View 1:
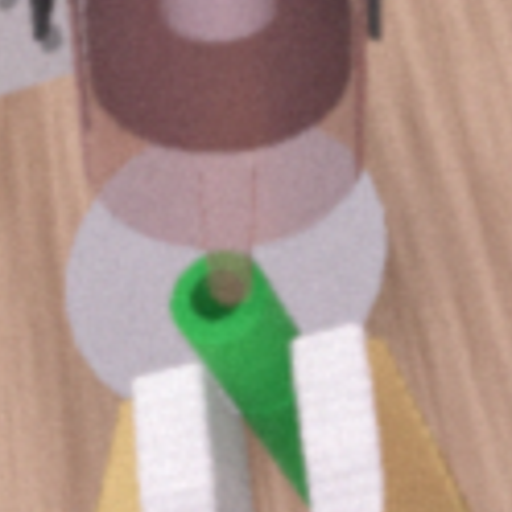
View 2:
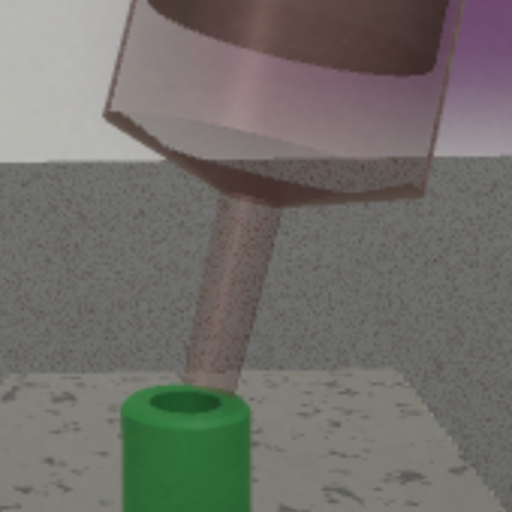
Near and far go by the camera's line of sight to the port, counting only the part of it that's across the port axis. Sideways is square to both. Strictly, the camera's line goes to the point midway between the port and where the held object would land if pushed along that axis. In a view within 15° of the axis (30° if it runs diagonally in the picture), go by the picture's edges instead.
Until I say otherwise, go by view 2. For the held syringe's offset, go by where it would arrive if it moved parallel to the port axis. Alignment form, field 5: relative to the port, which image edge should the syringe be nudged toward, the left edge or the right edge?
Left edge

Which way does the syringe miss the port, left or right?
right

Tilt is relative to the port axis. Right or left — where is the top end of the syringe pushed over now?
It is pushed over to the right.

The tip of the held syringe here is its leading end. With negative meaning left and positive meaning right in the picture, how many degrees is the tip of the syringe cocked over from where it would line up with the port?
-14°

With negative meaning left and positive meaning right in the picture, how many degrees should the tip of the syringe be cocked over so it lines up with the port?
14°

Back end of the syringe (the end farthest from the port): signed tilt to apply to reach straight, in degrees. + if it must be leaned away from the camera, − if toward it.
-17°
